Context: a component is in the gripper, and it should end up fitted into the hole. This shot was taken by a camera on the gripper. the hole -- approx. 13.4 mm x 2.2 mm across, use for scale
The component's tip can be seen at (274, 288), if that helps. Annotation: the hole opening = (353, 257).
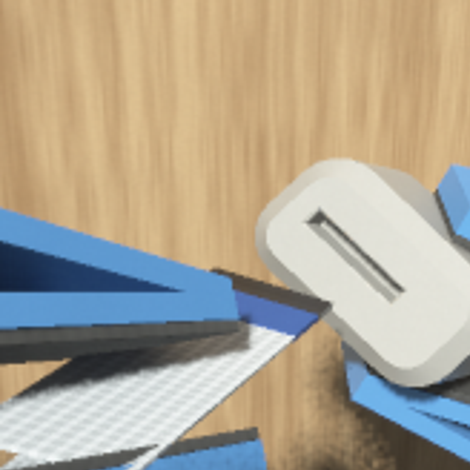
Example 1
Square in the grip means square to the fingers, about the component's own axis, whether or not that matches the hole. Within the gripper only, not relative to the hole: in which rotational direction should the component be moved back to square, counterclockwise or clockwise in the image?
Counterclockwise
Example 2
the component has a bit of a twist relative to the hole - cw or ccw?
ccw
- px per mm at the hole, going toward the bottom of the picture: 8.4
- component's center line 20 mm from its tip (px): (179, 358)
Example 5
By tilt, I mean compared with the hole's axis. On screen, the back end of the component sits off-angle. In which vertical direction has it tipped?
Down
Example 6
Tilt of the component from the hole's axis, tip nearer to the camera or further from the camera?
further
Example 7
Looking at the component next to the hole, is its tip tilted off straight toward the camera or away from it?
Its tip is tilted off away from the camera.
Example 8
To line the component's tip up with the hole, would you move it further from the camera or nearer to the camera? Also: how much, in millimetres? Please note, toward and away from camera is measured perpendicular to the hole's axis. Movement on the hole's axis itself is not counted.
3.6 mm nearer
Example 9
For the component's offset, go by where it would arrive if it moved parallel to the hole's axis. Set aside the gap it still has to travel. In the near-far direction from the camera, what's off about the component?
It's too far from the camera.
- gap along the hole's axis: 11.0 mm
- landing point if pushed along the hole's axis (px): (321, 287)
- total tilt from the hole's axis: 19°
